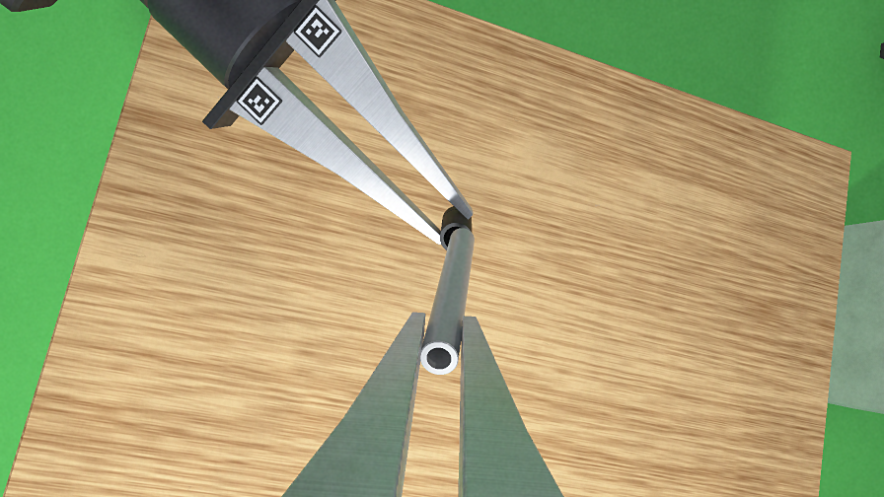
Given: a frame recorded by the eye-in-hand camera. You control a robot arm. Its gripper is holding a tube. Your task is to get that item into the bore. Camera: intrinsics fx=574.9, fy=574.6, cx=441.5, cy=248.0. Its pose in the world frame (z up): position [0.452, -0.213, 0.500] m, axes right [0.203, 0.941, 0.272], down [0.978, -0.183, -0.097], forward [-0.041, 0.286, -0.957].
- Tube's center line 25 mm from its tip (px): [458, 258]
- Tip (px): [462, 239]
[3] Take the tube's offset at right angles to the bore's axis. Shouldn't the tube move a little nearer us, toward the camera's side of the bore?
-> No
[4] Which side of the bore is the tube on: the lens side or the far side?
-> the lens side
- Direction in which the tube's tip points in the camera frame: [0.10, -0.34, 0.93]
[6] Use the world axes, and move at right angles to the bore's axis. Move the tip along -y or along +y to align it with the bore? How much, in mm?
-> 3.2 mm -y
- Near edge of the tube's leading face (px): [462, 228]
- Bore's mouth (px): [456, 238]
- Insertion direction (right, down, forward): [0.04, -0.33, 0.94]
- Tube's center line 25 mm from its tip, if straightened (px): [462, 257]
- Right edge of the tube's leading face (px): [474, 240]
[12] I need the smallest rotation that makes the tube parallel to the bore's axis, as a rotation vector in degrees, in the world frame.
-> [-3, -1, 1]
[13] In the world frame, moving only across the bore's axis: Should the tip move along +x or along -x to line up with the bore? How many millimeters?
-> 2.2 mm +x
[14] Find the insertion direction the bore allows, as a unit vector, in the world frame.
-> [-0.35, 0.37, -0.86]
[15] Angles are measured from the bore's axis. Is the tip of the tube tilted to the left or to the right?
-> The tip is tilted to the right.
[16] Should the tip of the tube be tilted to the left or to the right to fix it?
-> The tip should be tilted to the left.
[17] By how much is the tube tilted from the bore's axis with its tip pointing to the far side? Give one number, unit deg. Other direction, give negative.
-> -1
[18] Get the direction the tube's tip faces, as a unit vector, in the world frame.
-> [-0.35, 0.42, -0.83]
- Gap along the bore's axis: 11.9 mm
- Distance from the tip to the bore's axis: 4.5 mm
